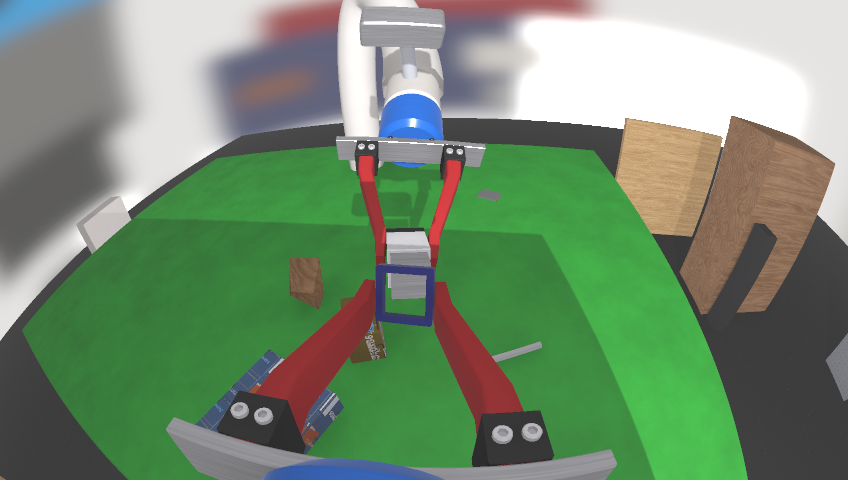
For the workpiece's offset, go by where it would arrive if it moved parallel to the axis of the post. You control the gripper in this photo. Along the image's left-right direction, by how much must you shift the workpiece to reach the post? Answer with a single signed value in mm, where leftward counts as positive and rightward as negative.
-3.4 mm

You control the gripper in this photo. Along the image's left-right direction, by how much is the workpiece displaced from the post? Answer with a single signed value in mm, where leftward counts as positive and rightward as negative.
+3.4 mm

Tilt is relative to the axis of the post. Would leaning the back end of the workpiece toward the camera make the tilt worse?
Yes

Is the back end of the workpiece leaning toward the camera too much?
Yes

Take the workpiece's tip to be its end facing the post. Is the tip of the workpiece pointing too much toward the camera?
No

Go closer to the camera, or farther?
Farther.

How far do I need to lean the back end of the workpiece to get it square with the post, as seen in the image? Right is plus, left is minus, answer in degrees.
17°

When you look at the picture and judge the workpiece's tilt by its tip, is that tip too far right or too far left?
The tip is too far right.

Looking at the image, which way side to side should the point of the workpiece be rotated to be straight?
Left
